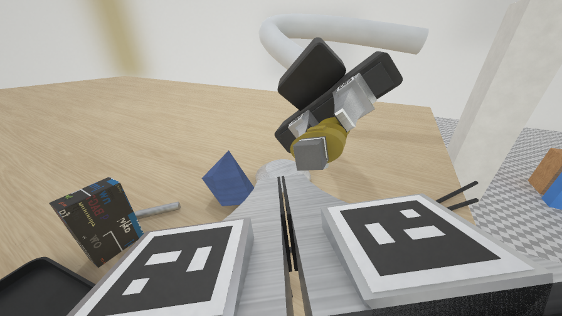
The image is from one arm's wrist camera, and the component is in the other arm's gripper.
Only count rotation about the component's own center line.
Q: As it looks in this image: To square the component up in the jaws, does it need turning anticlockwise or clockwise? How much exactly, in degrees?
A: 26.2° anticlockwise

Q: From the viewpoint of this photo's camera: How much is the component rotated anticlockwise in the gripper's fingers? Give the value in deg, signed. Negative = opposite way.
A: -26.2

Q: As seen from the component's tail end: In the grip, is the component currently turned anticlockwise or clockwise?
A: anticlockwise

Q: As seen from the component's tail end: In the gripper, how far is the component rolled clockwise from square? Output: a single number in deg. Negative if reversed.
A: -26.2
